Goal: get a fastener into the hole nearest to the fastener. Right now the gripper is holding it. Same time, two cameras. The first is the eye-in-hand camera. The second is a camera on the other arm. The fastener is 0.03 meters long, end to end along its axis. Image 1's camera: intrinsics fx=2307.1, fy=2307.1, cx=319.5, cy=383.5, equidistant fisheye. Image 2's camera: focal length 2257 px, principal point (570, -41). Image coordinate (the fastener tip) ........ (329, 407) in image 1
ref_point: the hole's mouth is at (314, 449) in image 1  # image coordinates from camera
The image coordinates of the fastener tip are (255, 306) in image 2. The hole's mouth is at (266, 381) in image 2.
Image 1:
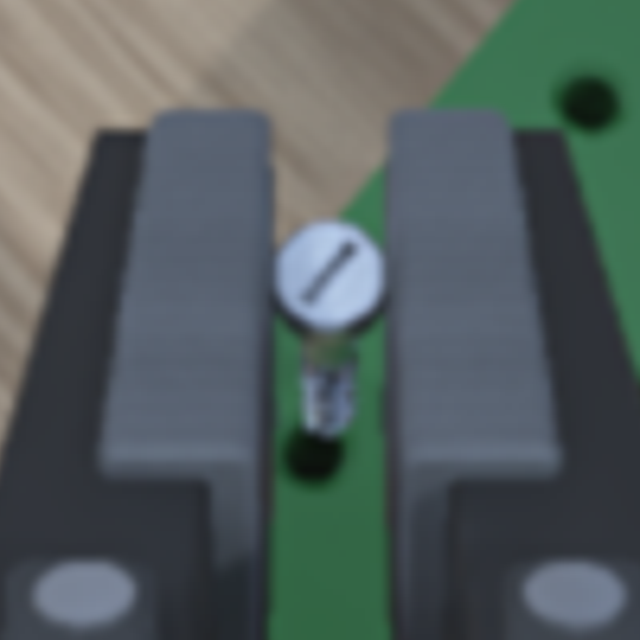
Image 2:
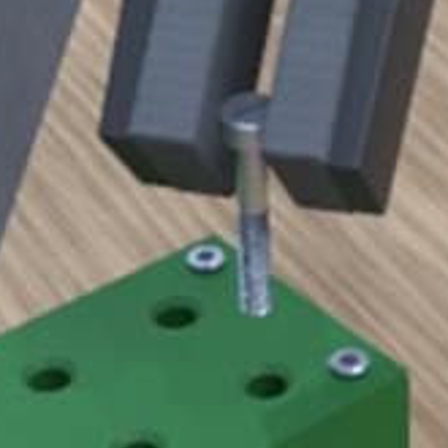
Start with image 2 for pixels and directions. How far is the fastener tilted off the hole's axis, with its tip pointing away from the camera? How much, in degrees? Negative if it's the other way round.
2
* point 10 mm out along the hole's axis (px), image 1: (317, 418)
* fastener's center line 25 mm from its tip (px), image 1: (329, 298)
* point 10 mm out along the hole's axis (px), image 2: (263, 317)
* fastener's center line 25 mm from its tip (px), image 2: (251, 141)
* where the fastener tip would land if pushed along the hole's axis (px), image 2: (259, 382)
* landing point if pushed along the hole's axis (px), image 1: (324, 445)
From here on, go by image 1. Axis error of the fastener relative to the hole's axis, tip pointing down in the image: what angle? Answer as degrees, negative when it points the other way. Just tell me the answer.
2
